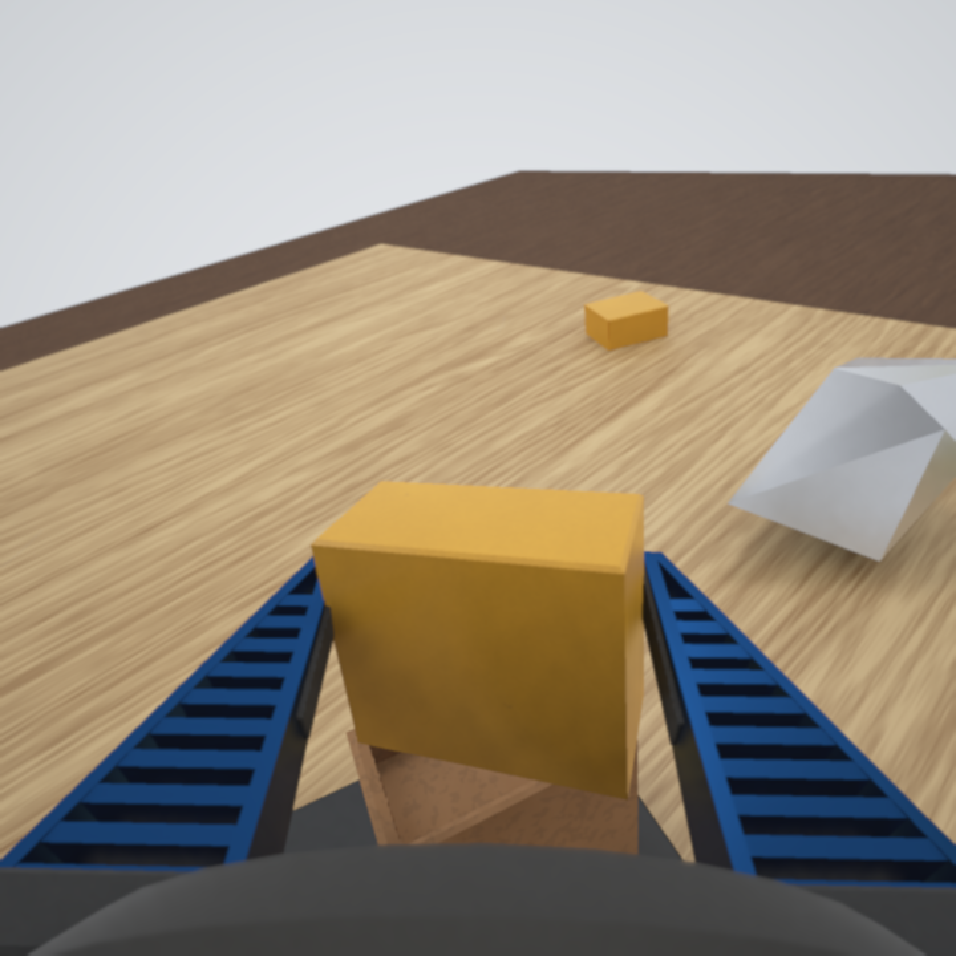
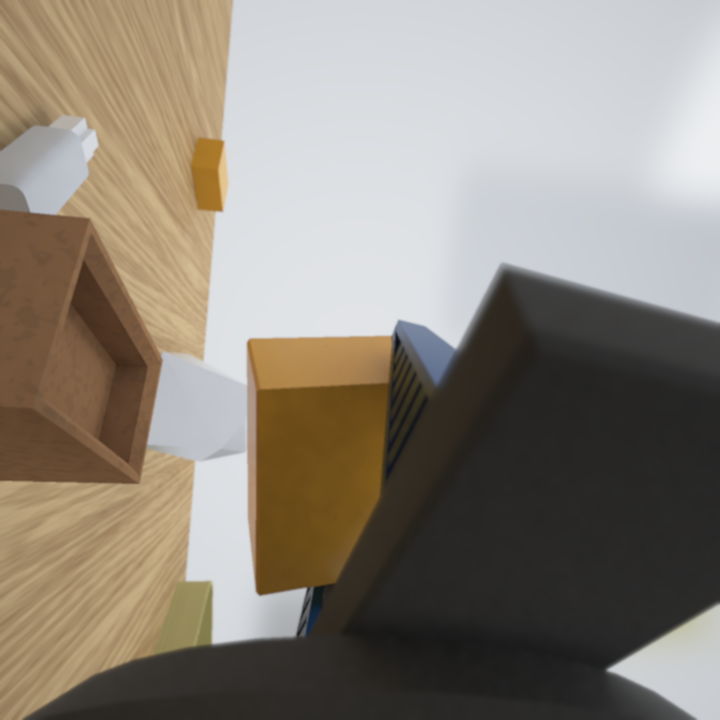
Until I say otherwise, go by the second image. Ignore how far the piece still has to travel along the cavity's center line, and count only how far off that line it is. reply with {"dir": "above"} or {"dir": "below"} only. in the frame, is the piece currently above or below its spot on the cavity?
{"dir": "below"}
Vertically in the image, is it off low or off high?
Low
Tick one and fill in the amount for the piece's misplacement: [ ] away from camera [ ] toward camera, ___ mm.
Toward camera, 5.0 mm
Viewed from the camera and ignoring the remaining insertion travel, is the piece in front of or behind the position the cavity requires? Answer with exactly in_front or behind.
in_front
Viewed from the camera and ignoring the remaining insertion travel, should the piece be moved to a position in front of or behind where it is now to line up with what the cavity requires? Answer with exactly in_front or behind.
behind
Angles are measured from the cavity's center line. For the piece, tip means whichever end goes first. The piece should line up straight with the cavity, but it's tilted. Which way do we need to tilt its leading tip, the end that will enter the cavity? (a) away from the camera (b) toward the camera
a
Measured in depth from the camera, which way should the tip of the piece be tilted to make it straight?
Away from the camera
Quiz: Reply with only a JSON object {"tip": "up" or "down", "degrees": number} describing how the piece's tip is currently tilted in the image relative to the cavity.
{"tip": "down", "degrees": 7}
